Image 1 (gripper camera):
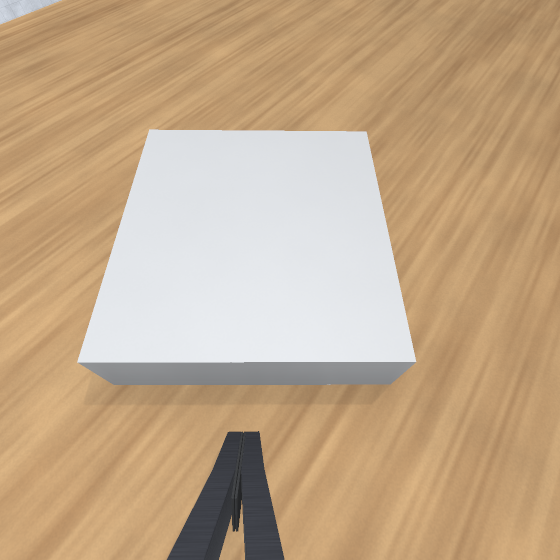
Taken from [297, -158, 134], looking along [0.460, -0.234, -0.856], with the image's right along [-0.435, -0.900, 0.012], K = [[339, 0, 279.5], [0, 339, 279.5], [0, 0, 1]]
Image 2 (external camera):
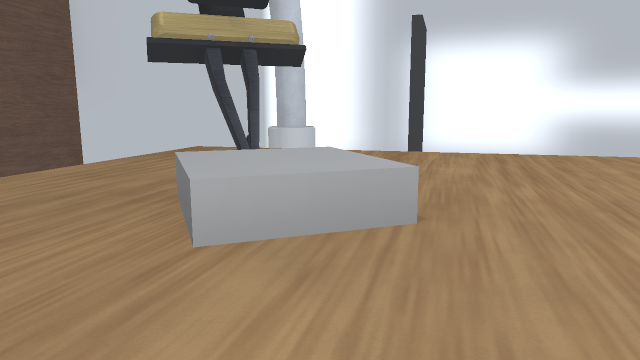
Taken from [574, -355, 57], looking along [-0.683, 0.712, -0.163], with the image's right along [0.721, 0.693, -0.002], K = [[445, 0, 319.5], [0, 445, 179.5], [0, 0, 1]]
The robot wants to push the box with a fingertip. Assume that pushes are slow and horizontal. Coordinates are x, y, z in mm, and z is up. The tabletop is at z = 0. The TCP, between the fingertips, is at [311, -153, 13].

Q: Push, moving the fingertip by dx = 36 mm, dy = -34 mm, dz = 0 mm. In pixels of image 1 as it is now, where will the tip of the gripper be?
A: [288, 311]

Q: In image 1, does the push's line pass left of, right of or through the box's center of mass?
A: Right of it

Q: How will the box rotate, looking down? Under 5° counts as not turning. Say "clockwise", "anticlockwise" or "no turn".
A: anticlockwise
